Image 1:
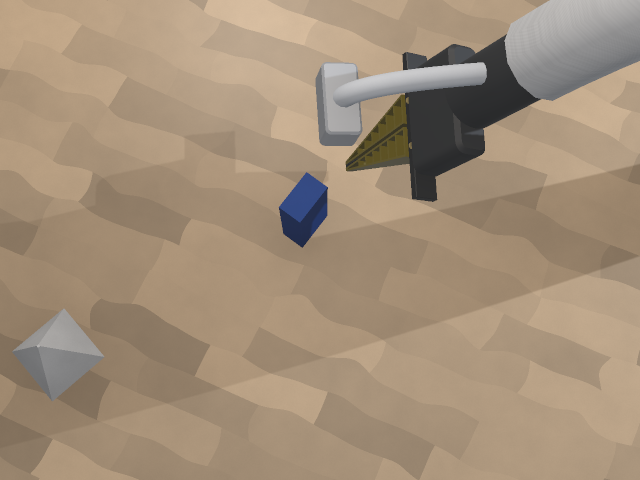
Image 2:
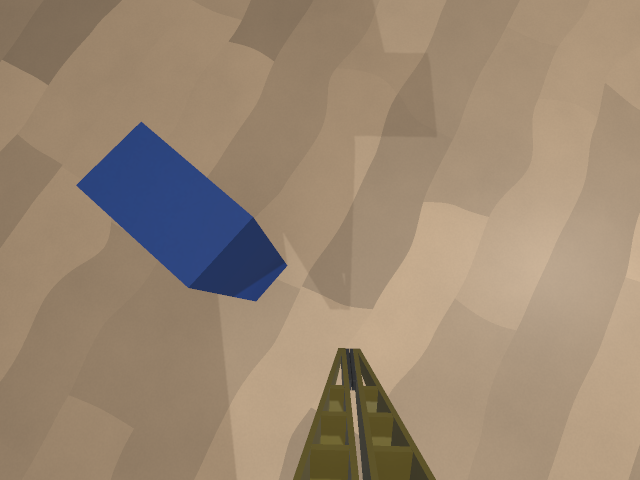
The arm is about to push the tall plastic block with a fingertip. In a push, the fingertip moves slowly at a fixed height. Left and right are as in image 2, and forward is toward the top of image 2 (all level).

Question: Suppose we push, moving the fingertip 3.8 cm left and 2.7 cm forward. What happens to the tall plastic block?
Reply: It slides, and turns clockwise by about 10° (seen from above).
